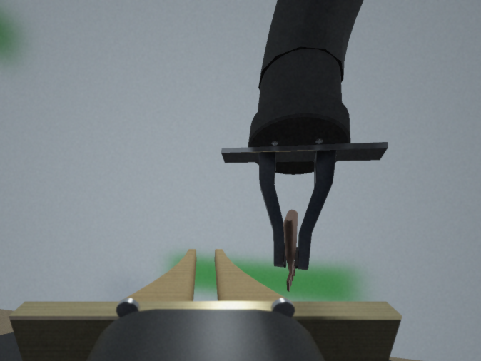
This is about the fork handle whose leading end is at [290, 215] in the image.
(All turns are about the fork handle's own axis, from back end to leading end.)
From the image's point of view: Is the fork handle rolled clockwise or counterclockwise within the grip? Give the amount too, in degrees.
clockwise, 15.3°
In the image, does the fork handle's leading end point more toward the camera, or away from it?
toward
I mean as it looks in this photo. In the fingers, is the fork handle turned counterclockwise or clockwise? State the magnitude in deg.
clockwise, 15.3°
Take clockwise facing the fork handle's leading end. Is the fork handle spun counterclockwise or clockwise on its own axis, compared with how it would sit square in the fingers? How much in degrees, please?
clockwise, 15.3°
